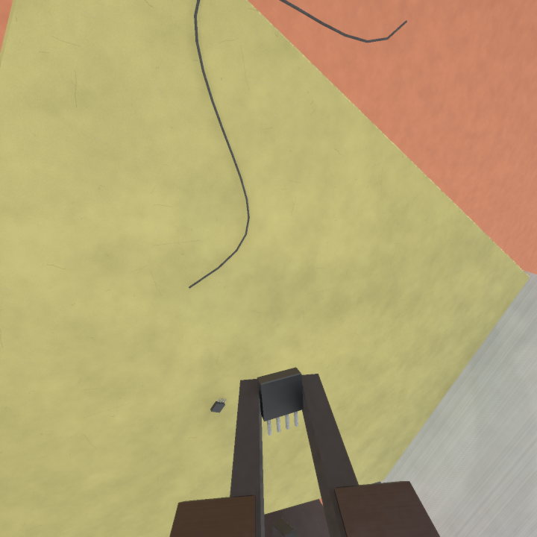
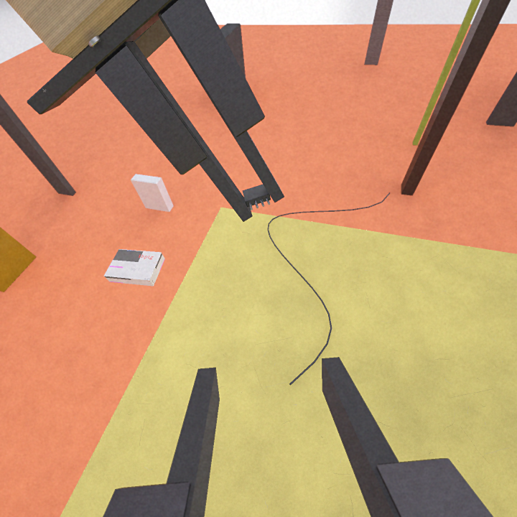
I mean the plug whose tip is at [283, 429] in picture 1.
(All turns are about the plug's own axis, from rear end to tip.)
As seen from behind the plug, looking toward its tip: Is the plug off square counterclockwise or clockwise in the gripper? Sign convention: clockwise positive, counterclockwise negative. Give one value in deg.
-16
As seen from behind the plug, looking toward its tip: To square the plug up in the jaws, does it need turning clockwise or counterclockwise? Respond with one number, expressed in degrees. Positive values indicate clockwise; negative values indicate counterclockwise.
16
